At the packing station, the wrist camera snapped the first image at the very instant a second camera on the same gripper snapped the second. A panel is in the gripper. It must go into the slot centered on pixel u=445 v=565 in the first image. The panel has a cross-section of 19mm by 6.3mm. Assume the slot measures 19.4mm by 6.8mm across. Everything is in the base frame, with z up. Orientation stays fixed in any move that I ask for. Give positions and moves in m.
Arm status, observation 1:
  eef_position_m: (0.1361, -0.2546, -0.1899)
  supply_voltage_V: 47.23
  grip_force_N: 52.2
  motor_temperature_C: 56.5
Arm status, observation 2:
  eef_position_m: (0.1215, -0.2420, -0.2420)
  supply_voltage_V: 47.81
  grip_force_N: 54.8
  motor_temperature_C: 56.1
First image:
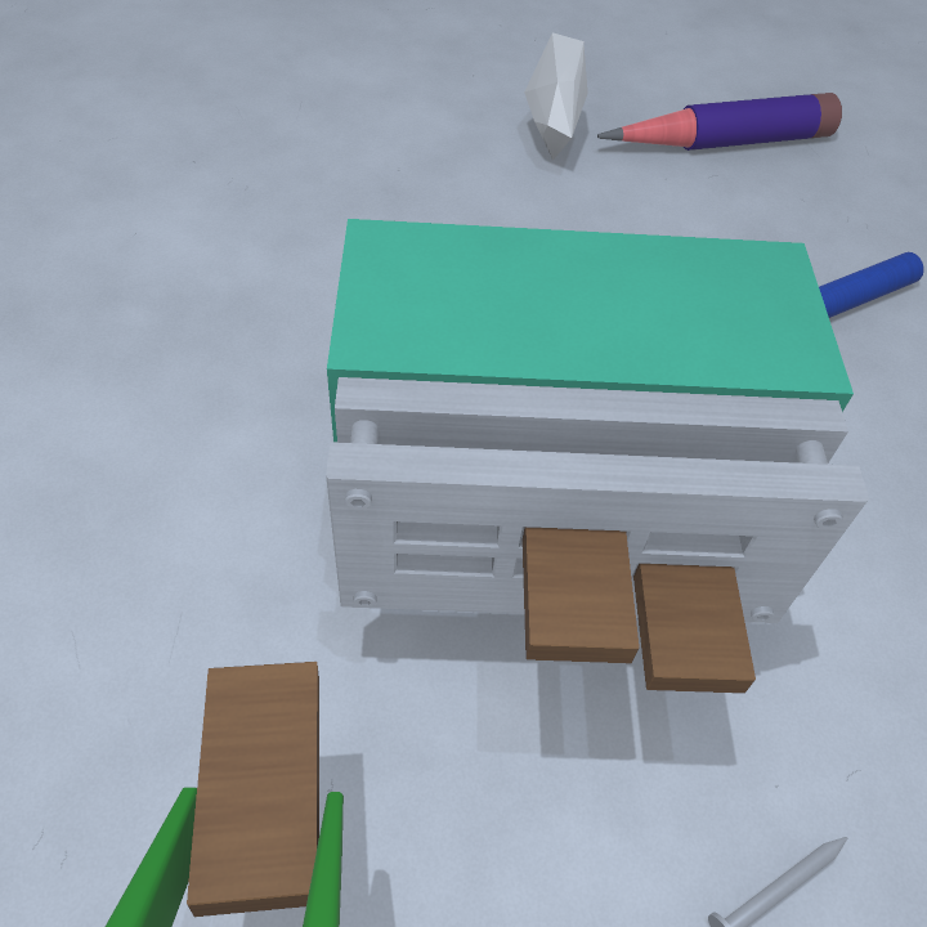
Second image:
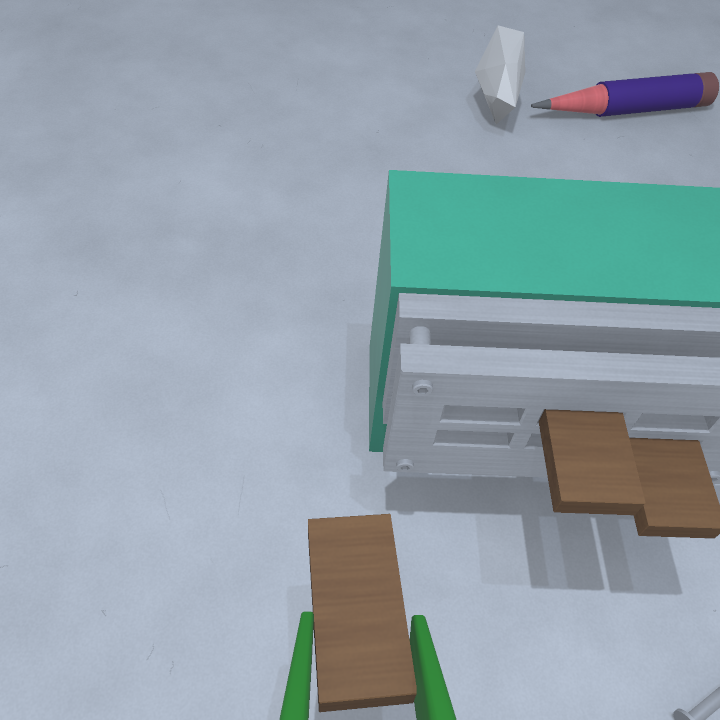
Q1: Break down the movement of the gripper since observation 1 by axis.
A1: (-0.0146, 0.0126, -0.0521)
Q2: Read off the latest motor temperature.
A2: 56.1 C
